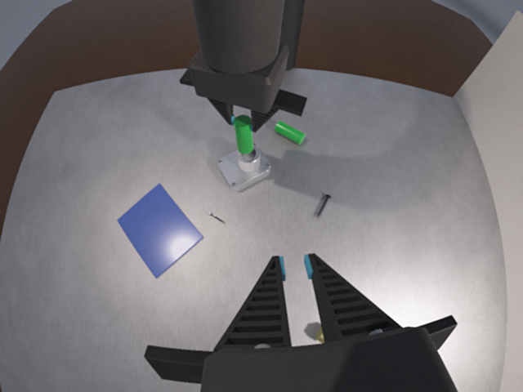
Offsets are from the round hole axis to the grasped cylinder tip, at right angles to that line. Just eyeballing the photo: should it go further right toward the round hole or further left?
It should go further right.

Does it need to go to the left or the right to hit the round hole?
right

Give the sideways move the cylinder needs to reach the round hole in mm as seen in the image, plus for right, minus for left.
+3.7 mm

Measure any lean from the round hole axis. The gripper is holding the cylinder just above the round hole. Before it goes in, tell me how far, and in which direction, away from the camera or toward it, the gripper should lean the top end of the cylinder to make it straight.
8 degrees, toward the camera

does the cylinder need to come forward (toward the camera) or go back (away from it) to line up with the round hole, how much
back, 8.6 mm
